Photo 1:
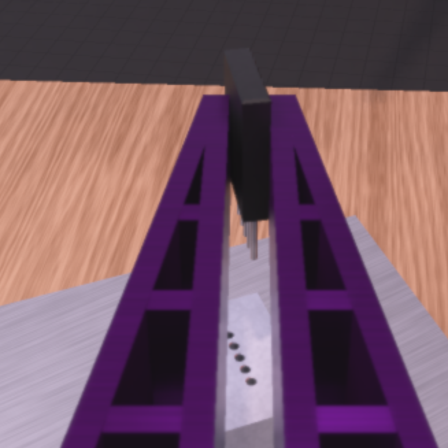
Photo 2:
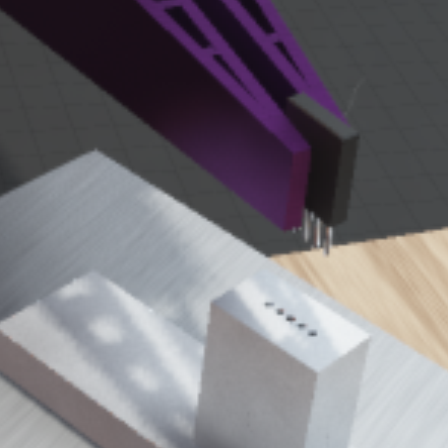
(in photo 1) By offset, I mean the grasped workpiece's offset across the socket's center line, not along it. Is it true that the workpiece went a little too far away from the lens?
Yes
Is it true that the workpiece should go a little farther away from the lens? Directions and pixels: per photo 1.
No
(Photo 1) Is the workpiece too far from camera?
Yes
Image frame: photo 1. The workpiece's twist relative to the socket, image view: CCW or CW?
CW
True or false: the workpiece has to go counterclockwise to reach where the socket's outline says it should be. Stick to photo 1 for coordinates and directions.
True.
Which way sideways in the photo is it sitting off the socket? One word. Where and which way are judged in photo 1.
right
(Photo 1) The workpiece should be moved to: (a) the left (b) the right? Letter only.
a
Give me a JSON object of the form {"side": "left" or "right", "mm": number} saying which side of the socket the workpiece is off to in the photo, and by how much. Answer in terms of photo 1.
{"side": "right", "mm": 2.0}
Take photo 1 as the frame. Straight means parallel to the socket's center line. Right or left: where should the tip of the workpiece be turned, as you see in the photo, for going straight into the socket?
right
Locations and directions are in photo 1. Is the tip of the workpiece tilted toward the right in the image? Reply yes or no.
no
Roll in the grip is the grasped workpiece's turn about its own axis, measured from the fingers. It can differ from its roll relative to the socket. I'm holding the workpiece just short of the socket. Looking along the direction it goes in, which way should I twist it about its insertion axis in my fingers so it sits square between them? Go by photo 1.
Clockwise
